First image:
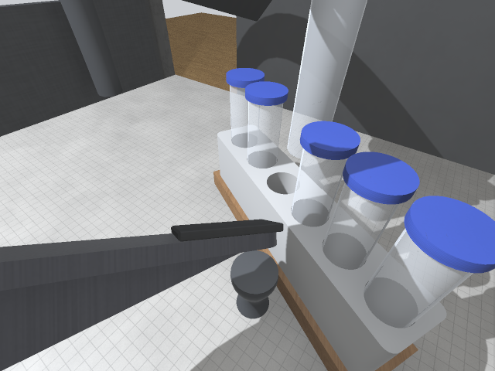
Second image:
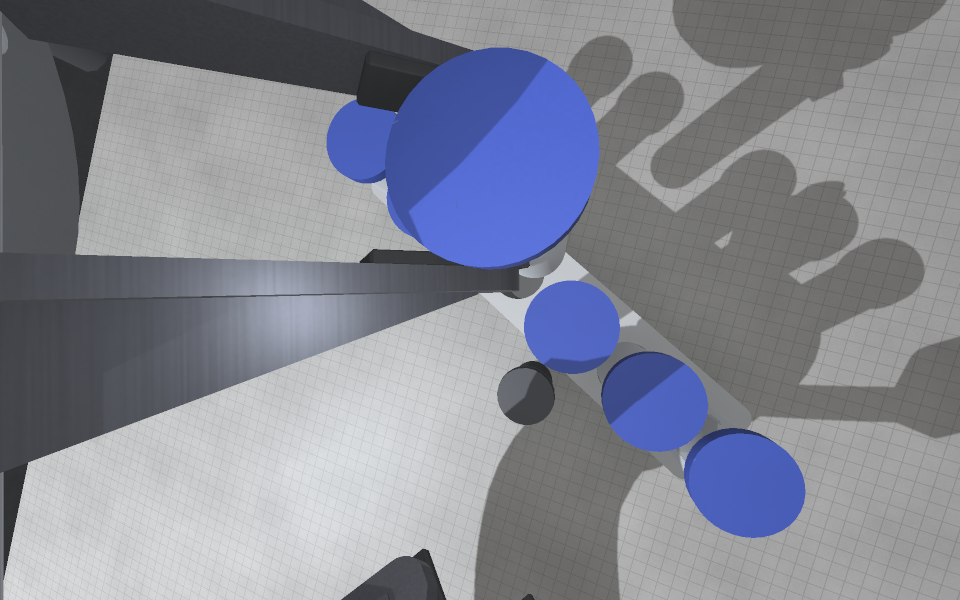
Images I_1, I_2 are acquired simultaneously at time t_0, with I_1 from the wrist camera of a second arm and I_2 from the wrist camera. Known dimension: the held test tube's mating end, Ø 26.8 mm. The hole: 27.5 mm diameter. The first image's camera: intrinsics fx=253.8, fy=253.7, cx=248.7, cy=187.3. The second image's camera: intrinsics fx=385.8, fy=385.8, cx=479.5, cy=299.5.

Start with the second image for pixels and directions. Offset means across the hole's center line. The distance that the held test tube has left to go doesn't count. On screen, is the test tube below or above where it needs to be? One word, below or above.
above

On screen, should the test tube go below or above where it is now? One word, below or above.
below

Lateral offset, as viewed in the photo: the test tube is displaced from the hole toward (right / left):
Right

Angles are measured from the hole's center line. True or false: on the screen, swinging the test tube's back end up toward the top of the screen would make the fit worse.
False

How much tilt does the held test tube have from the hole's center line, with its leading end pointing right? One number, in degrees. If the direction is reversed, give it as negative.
-1

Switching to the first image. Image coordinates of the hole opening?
(283, 182)

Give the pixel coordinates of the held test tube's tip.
(304, 150)

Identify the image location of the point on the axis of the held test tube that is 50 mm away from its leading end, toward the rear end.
(319, 83)

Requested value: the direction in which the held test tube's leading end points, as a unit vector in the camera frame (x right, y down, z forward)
[-0.03, 0.71, 0.70]

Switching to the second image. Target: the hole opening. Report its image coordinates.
(518, 272)

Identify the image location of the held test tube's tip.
(534, 247)

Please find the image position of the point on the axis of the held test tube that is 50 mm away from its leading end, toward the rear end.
(524, 229)

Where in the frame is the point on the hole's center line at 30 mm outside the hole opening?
(509, 267)

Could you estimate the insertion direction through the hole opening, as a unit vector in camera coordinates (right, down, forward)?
[0.23, 0.01, 0.97]

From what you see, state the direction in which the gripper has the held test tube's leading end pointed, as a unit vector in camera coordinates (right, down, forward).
[0.20, -0.02, 0.98]

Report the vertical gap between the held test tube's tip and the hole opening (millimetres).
29.6 mm

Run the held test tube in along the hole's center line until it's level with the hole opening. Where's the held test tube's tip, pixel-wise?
(539, 255)

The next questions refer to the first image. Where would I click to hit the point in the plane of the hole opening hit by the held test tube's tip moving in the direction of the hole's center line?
(299, 179)
